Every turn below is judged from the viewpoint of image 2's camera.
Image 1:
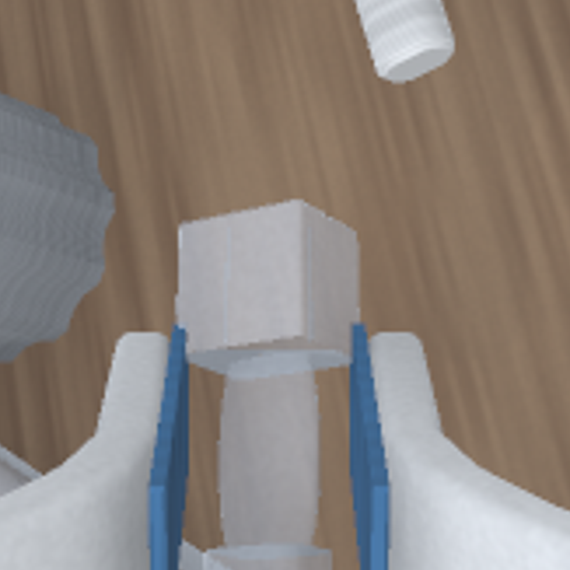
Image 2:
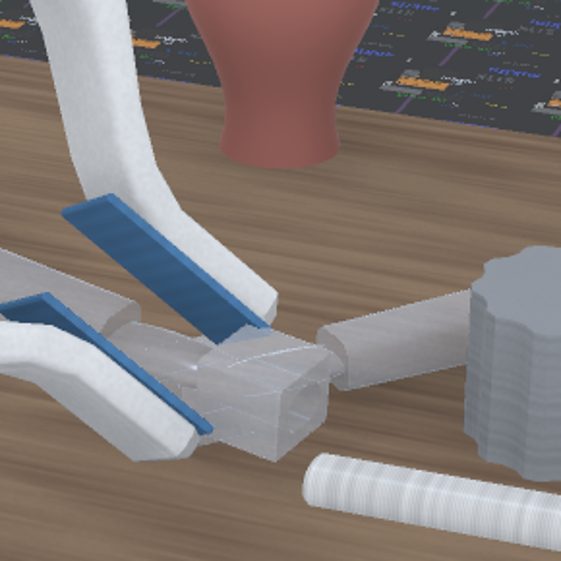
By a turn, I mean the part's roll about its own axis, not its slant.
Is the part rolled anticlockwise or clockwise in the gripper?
clockwise
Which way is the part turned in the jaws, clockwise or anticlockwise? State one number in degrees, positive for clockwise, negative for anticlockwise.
32
